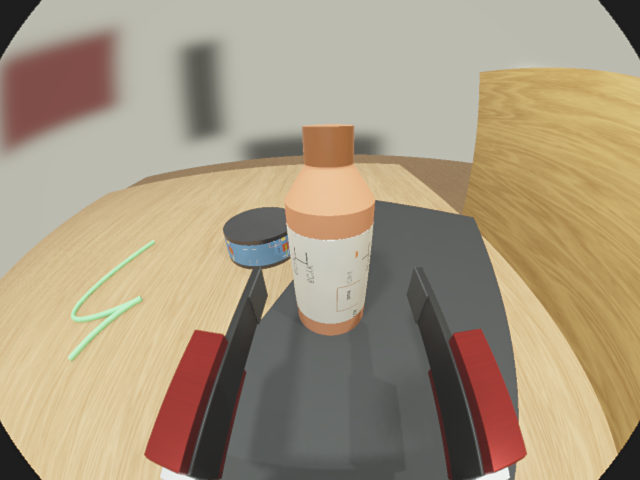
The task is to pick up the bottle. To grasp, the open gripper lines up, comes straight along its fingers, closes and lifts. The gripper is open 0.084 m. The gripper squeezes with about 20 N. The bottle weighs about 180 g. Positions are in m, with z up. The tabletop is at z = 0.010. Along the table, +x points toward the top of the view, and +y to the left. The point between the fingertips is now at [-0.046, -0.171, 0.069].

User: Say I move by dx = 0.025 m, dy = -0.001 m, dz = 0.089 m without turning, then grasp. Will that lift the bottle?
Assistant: No
